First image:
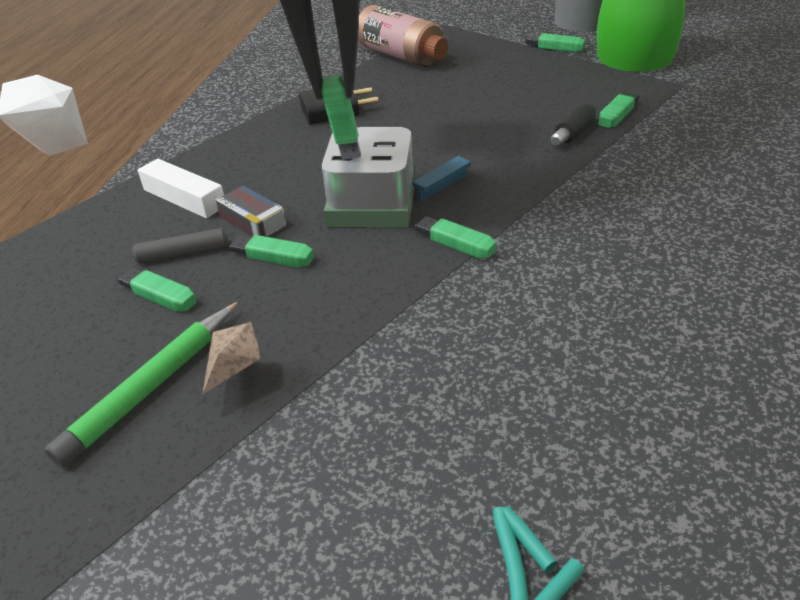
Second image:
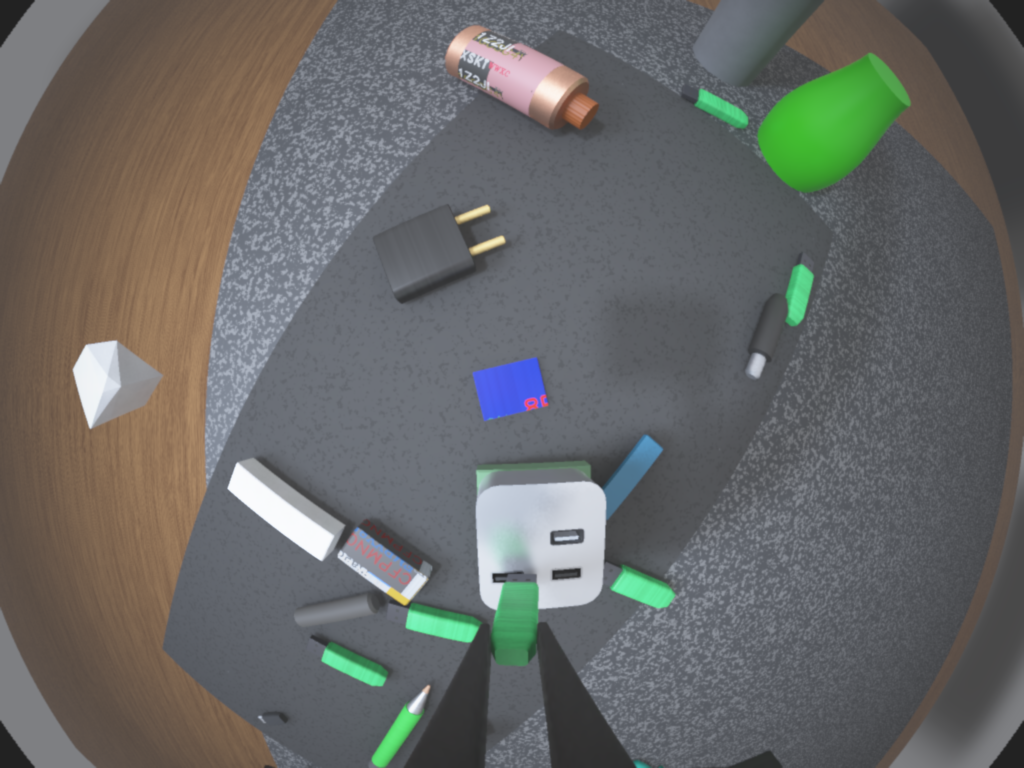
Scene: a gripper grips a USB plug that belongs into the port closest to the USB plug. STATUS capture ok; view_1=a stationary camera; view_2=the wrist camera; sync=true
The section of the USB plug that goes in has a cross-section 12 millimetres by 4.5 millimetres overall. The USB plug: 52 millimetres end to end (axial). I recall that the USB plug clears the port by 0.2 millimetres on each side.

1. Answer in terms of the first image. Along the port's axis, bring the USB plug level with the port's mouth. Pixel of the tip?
(351, 158)
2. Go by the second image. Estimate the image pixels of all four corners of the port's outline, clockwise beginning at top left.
(491, 573), (522, 571), (522, 582), (492, 583)
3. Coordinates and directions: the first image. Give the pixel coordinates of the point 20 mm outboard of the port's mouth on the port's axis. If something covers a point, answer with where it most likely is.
(338, 129)
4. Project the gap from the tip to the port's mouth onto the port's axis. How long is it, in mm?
0.9 mm
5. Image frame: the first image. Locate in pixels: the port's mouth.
(342, 158)
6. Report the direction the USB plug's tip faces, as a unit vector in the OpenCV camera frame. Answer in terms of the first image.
[0.18, 0.75, 0.63]
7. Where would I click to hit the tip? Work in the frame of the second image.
(522, 578)
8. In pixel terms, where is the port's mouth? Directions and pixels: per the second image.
(507, 577)
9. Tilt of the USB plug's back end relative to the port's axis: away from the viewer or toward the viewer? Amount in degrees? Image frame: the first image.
1.5 degrees away
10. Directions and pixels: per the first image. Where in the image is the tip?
(351, 157)
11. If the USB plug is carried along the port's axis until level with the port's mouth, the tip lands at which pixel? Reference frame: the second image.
(522, 577)
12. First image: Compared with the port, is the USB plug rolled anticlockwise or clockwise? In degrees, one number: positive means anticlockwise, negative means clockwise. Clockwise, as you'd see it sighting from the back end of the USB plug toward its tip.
0.0
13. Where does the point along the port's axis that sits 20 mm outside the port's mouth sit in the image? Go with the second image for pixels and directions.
(509, 602)
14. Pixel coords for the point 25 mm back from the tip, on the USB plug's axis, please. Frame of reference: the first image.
(342, 120)
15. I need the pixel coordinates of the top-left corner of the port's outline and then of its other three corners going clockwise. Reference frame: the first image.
(332, 156), (352, 156), (351, 160), (331, 160)
